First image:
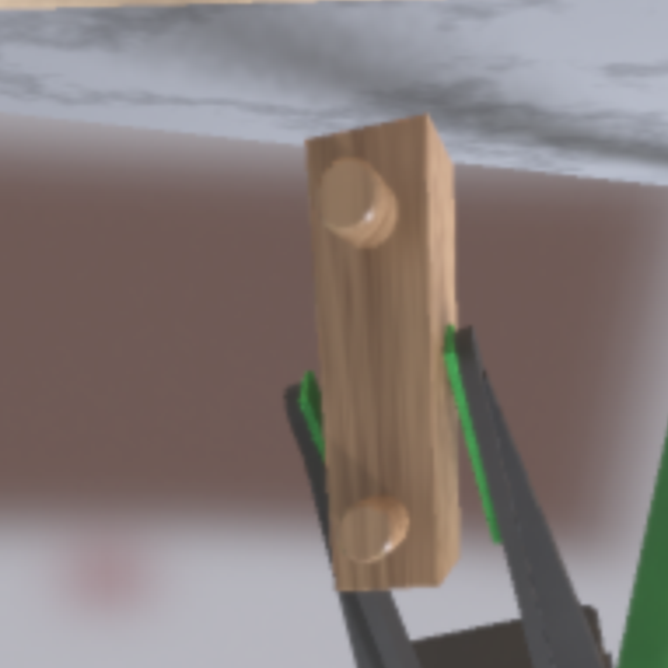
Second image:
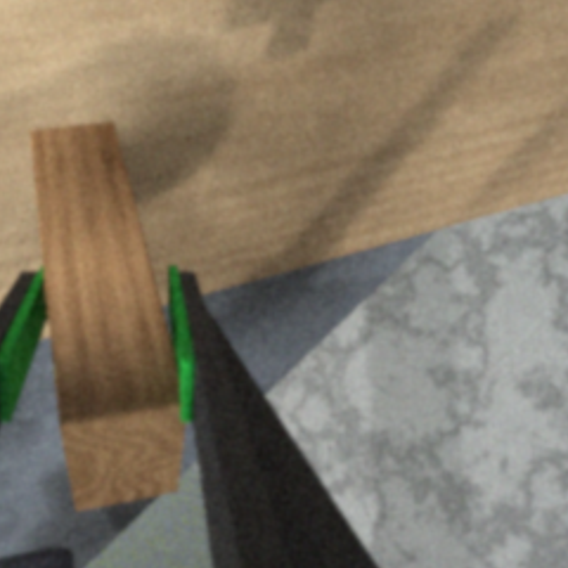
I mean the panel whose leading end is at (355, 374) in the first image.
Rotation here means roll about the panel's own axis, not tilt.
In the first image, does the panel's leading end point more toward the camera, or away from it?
toward

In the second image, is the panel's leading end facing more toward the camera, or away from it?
away

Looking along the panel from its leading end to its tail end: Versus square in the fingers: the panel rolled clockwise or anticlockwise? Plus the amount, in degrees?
11° clockwise
